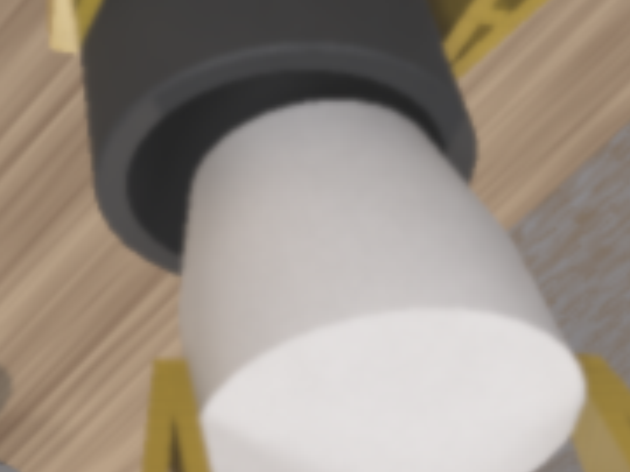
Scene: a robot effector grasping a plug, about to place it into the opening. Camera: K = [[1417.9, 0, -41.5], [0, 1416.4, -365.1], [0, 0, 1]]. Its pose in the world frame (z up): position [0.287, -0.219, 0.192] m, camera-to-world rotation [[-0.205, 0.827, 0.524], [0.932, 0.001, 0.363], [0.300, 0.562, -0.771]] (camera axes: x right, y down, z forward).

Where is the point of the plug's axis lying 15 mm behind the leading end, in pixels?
(355, 320)
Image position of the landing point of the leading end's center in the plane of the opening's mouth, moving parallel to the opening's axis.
(311, 177)
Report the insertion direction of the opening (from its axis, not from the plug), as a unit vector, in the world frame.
[0.00, 0.30, -0.95]
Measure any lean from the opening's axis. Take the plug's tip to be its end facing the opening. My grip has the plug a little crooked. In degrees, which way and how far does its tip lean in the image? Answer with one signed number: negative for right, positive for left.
3°
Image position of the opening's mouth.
(284, 177)
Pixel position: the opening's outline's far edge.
(308, 269)
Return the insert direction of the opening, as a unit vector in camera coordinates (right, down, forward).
[-0.01, -0.54, 0.84]
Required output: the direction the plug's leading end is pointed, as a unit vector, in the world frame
[0.02, 0.26, -0.97]
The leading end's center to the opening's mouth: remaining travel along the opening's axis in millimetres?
1 mm
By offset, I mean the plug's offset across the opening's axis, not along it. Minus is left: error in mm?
3 mm
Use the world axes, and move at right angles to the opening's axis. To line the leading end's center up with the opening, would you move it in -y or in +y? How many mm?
3 mm -y
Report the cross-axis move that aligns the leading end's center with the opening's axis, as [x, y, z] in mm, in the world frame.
[0.5, -2.5, -0.8]
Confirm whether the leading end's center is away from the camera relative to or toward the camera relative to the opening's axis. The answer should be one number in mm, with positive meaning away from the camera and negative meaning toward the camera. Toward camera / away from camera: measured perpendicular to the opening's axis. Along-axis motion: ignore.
+1
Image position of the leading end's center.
(312, 183)
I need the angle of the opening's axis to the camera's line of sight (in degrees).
54
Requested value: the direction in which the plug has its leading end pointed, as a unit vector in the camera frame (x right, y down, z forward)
[-0.05, -0.52, 0.85]
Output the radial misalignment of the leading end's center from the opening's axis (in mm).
3
